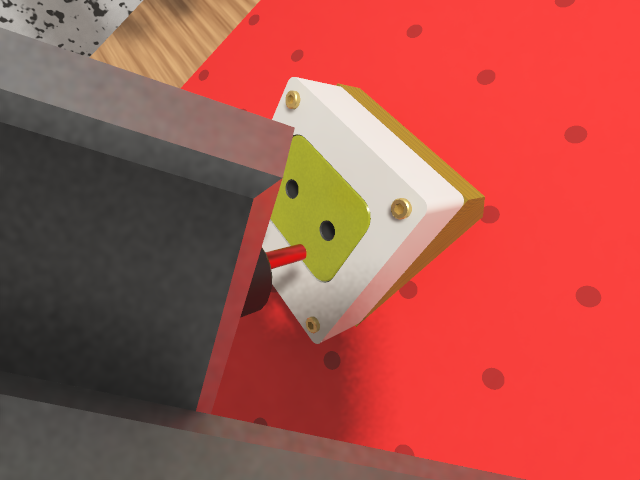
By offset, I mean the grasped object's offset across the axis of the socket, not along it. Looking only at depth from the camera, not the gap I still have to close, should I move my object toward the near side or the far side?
Toward the far side.

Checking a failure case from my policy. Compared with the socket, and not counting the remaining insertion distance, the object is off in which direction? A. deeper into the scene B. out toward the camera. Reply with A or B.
B

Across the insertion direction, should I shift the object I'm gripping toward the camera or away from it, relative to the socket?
I should shift it away from the camera.

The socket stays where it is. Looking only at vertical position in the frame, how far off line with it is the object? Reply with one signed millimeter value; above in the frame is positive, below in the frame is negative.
-4.1 mm

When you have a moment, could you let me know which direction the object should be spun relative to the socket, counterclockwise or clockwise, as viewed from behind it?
Clockwise

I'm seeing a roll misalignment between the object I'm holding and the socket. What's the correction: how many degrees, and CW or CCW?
2° CW

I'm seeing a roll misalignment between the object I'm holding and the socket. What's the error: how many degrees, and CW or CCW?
2° CCW

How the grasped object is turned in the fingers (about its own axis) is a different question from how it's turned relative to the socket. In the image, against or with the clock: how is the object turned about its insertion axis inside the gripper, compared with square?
with the clock

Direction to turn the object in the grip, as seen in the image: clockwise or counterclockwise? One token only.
counterclockwise
